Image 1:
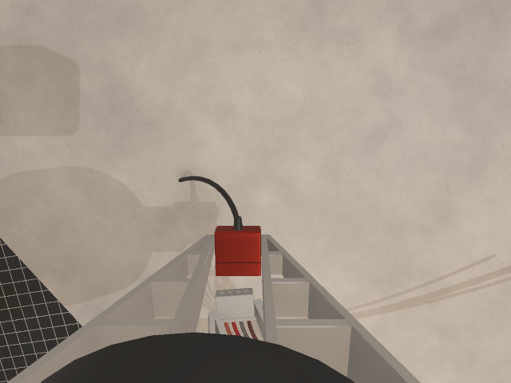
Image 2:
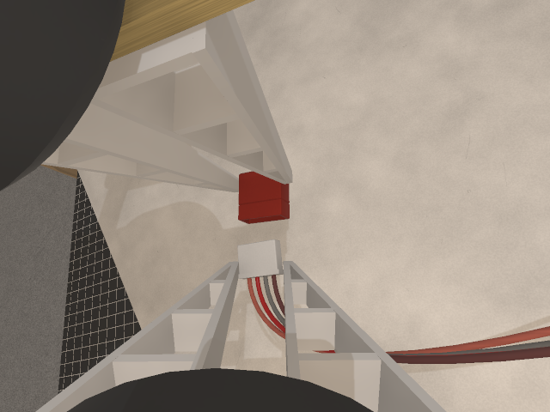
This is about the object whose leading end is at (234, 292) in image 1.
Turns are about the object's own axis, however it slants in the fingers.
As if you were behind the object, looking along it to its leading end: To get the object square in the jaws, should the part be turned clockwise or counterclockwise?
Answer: Clockwise
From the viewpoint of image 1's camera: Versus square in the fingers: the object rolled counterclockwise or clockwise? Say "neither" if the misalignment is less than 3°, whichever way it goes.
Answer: Clockwise
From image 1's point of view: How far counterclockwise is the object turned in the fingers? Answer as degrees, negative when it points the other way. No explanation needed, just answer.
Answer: -24.2
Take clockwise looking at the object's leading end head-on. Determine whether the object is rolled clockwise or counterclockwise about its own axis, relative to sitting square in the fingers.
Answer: Clockwise
